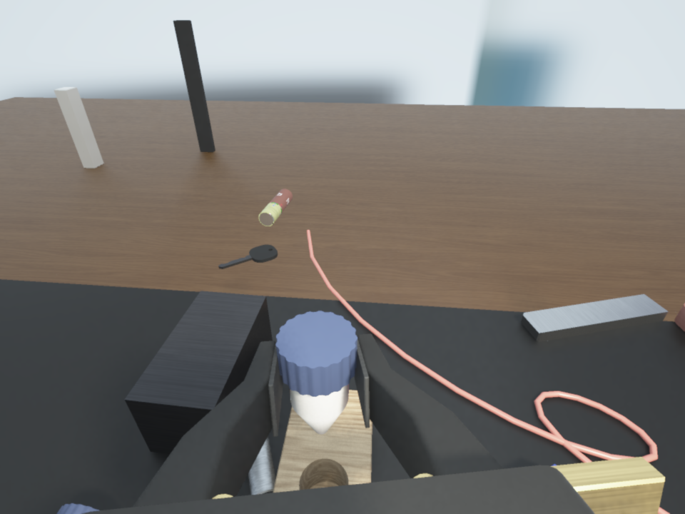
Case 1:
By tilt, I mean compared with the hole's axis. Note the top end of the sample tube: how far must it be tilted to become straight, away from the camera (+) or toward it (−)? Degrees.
-2°

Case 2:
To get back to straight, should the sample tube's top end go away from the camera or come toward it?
Toward
